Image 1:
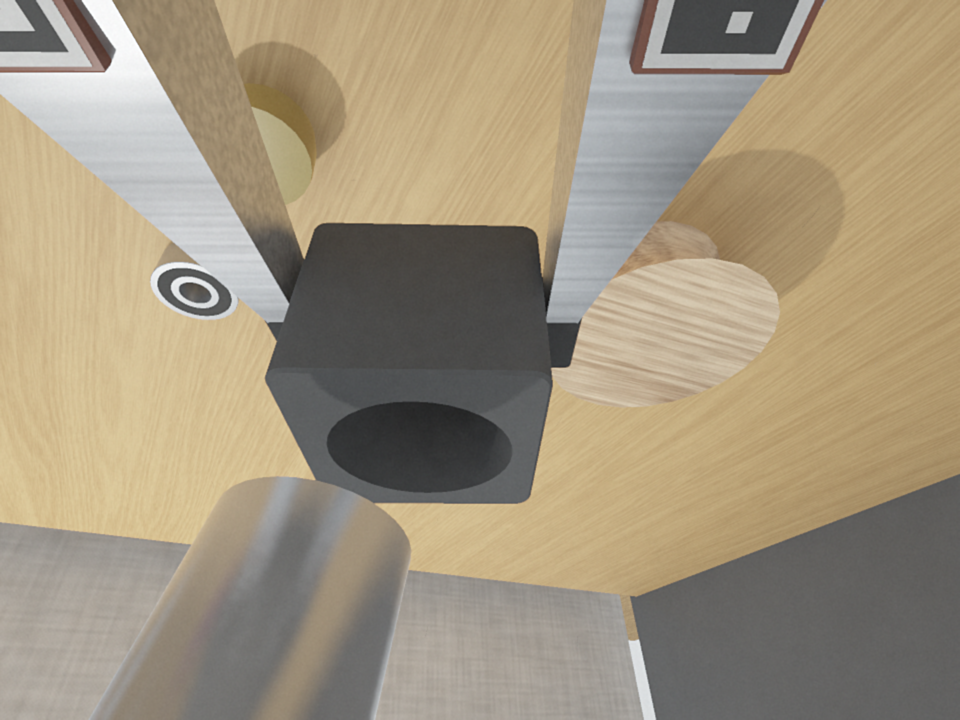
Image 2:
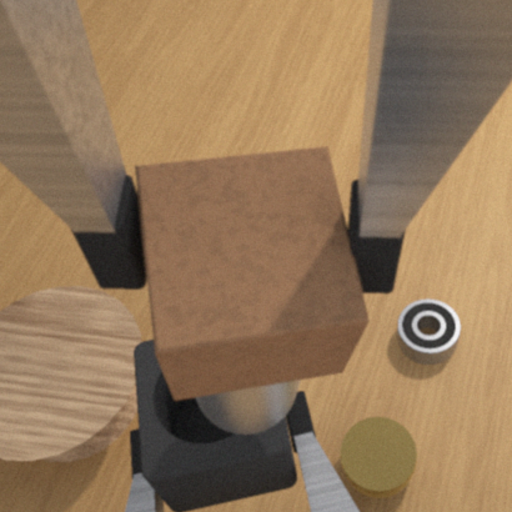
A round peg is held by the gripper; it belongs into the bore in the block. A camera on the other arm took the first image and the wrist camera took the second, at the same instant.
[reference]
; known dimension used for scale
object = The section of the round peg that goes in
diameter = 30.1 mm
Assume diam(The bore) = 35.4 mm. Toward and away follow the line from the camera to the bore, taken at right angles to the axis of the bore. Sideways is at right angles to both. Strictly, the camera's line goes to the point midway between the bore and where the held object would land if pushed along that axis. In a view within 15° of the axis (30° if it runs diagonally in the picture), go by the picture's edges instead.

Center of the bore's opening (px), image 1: [420, 453]
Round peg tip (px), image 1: [314, 539]
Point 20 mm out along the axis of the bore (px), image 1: [411, 559]
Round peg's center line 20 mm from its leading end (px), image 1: [257, 684]
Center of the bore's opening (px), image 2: [207, 391]
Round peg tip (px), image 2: [246, 382]
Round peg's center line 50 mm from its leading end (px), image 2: [247, 325]
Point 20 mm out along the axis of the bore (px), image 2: [195, 363]
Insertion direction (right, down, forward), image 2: [0.03, 0.54, 0.84]
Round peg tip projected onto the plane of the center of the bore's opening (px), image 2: [254, 409]
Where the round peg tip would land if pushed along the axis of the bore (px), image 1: [337, 425]
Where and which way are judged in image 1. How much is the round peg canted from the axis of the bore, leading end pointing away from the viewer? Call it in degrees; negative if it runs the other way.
10.4
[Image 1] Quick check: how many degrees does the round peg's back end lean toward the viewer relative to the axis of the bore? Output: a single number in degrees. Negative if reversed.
10.4
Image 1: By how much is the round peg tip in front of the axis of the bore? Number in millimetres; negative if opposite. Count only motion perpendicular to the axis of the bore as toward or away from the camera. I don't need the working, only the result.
6.8
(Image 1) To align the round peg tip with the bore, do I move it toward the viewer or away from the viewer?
Away
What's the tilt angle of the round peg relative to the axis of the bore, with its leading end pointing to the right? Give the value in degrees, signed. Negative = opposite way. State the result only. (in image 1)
8.0
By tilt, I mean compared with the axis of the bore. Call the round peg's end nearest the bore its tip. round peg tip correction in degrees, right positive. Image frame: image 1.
-8.0
